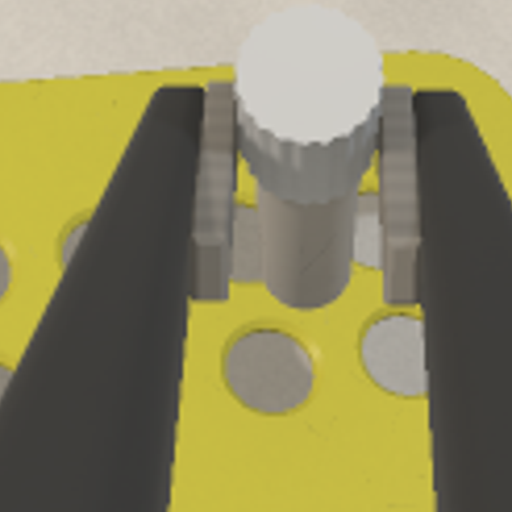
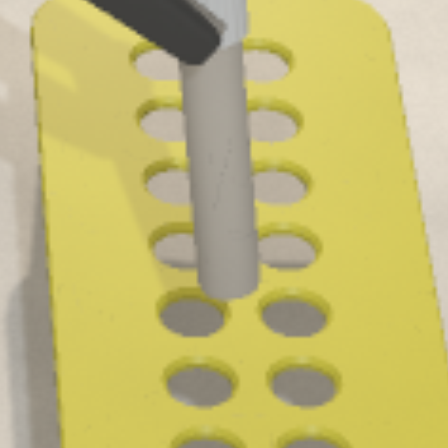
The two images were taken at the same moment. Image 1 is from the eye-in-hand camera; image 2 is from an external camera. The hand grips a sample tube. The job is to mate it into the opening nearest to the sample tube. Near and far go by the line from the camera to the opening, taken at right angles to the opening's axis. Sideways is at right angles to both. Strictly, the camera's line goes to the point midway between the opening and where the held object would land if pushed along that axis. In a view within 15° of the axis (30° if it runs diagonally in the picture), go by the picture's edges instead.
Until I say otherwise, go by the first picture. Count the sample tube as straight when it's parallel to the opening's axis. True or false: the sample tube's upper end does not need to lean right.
false
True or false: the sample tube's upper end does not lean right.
true
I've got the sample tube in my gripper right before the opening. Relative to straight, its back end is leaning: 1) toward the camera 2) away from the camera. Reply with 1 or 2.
1
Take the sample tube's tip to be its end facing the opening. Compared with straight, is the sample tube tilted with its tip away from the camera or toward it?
It's tilted with its tip away from the camera.
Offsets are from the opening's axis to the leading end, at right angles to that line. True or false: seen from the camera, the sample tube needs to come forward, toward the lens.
True
